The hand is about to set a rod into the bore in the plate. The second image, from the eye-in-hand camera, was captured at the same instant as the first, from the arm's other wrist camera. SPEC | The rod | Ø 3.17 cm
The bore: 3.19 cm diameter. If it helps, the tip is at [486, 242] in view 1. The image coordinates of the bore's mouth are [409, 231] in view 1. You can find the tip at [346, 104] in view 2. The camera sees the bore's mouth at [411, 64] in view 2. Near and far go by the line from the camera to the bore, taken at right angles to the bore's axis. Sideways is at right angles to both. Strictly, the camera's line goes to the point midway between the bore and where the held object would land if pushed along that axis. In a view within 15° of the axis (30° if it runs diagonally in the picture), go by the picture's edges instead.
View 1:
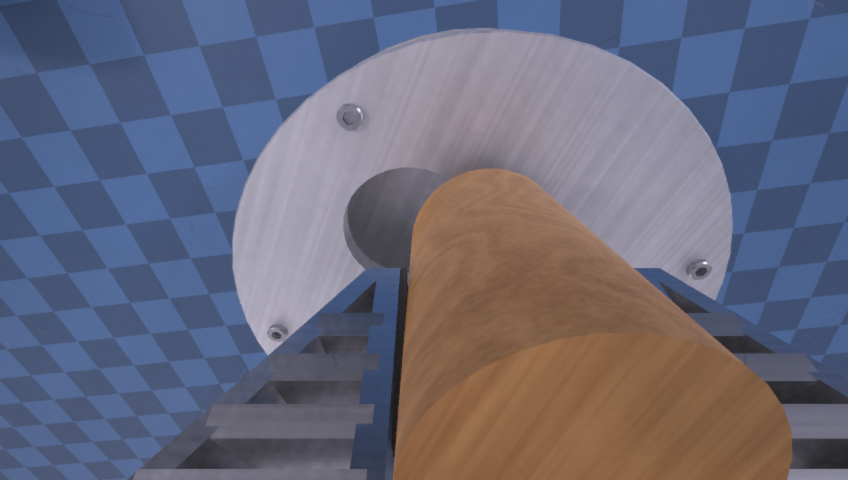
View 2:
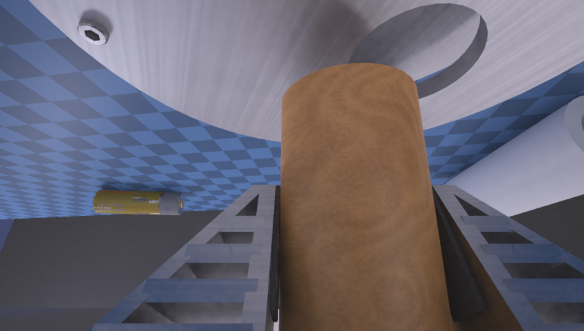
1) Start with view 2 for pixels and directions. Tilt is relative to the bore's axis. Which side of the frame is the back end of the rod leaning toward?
Left

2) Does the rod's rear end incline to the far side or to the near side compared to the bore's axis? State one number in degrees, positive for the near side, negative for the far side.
-7

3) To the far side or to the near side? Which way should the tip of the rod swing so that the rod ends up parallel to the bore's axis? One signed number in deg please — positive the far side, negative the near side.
7
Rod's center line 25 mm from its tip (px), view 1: [510, 304]
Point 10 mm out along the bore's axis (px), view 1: [407, 253]
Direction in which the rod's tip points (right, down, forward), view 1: [0.00, -0.37, 0.93]
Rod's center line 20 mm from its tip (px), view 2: [351, 184]
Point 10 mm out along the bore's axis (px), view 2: [419, 96]
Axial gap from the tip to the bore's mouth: 10.1 mm
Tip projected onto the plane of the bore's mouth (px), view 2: [342, 72]
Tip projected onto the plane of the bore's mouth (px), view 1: [480, 221]

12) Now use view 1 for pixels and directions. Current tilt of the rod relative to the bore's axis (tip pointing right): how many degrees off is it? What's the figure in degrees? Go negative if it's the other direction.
-1

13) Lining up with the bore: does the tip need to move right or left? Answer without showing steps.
Left

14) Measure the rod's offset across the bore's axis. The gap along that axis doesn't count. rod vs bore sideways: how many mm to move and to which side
16.9 mm, left
